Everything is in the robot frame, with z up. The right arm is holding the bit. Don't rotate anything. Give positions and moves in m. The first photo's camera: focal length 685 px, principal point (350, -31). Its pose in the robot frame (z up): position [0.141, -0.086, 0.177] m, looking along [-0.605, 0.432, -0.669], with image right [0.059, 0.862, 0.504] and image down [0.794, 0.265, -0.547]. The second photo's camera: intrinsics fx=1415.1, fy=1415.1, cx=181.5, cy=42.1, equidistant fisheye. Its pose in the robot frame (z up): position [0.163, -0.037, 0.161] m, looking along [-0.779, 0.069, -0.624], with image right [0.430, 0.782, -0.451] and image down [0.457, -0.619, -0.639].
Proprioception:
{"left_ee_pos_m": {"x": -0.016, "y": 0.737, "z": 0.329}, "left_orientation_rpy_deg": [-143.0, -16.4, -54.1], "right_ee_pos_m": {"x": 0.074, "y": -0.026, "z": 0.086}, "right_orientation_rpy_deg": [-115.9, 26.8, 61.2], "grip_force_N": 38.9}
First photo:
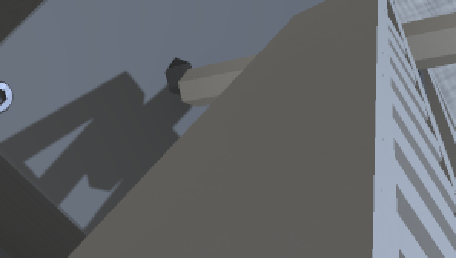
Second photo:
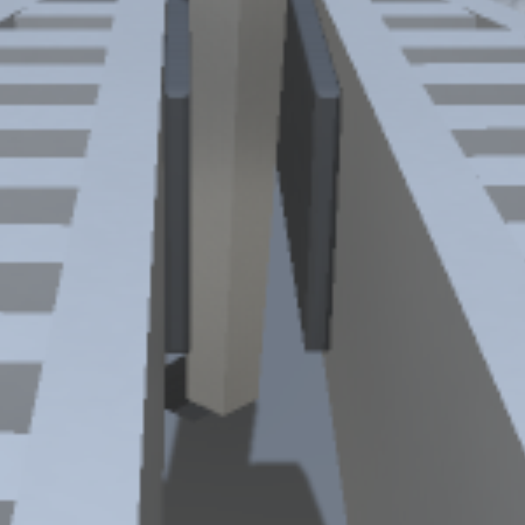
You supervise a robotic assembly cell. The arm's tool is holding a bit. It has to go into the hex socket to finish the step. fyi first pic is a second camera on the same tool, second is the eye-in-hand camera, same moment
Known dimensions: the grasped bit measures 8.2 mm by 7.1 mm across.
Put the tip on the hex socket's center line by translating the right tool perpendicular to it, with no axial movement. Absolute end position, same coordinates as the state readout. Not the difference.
{"x": 0.072, "y": -0.028, "z": 0.087}
